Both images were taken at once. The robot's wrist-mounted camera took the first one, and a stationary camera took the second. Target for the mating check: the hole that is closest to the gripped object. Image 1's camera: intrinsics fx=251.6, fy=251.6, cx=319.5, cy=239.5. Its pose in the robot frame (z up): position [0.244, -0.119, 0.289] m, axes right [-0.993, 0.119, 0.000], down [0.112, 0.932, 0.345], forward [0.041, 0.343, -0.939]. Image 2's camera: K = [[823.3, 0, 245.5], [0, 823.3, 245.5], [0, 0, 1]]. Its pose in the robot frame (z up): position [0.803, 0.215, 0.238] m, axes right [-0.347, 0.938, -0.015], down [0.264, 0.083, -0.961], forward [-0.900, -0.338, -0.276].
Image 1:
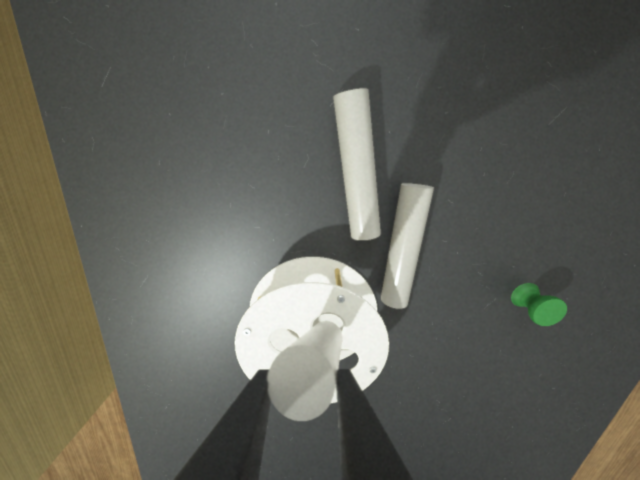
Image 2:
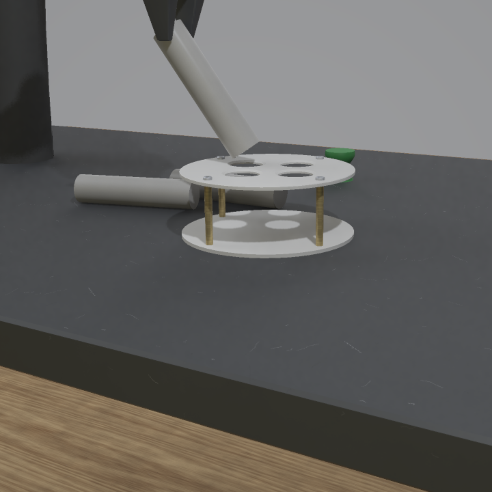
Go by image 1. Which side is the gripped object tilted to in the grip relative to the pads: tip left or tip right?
right
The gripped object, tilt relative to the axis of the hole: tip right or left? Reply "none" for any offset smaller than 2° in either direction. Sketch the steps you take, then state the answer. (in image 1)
Tip at (326, 337)
50 mm back along its center line: (318, 351)
If it were straight, that would be at (328, 402)
The difference has a component of 8.1 px left
At about 1.85 px/mm, that's 8.1 / 1.85 = 4.4 mm
Its rear end leans asin(4.4 / 50) = 5° that way, so its tip points right
Final answer: right
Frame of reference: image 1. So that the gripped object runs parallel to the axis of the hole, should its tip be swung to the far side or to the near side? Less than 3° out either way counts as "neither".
near side
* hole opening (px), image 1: (328, 327)
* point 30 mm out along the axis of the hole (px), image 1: (329, 358)
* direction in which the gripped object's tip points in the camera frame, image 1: [0.11, 0.23, 0.97]
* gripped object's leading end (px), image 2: (246, 150)
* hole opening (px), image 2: (246, 163)
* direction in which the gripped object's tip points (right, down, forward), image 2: [0.55, 0.83, 0.08]
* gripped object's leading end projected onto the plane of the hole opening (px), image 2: (246, 163)
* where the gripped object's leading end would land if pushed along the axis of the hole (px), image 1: (326, 328)
